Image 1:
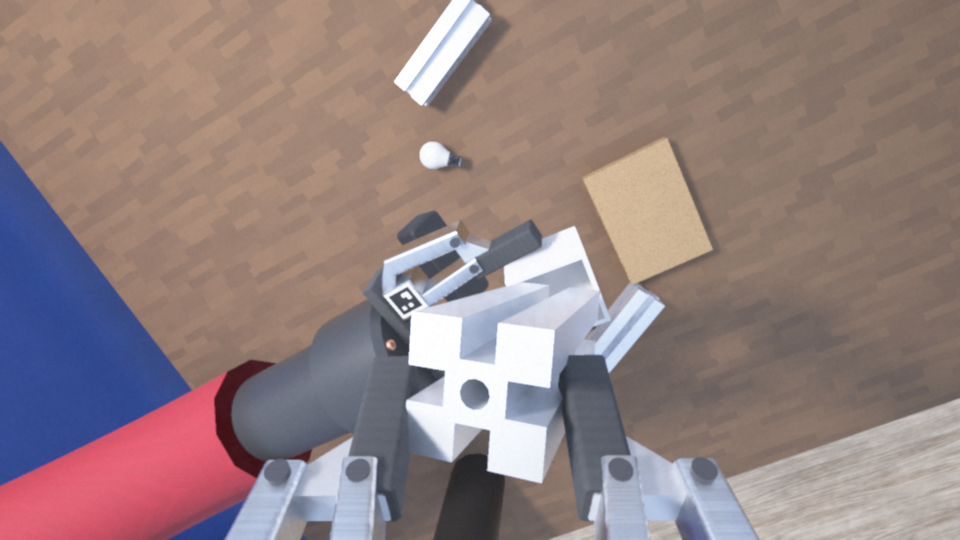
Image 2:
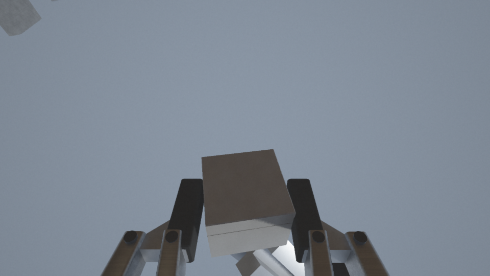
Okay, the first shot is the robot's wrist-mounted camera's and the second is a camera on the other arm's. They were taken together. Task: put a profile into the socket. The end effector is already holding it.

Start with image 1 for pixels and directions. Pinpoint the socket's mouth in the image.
[558, 302]

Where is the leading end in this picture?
[556, 325]

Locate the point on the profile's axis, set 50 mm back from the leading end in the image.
[524, 352]

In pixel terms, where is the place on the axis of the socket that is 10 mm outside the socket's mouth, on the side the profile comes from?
[561, 314]

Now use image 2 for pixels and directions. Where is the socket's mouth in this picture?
[243, 216]

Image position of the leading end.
[251, 239]

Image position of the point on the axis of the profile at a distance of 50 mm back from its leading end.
[285, 271]

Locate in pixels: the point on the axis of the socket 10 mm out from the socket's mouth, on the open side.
[243, 226]

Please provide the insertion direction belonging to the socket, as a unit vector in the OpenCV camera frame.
[0.02, -0.73, -0.69]

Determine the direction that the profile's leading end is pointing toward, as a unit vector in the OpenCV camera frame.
[-0.48, -0.66, -0.58]

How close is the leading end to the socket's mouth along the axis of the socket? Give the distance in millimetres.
23.3 mm

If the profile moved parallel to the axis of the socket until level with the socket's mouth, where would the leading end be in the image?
[253, 219]

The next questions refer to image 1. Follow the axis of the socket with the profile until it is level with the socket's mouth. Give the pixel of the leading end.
[550, 294]

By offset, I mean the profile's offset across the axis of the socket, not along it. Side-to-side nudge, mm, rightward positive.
3.0 mm

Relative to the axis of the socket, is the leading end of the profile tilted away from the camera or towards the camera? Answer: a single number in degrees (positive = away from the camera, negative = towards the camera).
28

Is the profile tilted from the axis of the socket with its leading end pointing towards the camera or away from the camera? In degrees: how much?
Away, 28°

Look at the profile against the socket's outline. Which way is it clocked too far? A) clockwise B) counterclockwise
A

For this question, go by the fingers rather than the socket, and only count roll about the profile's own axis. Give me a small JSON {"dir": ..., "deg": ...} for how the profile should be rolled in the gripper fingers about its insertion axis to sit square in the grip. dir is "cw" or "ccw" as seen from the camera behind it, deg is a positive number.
{"dir": "ccw", "deg": 5}

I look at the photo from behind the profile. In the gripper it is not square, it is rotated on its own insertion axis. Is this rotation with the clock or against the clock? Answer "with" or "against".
with

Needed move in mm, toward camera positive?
-4.4 mm

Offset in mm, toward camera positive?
4.4 mm

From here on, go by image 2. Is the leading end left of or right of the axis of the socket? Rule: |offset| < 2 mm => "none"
Right

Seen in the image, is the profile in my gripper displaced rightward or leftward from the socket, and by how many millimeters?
Rightward, 5.2 mm
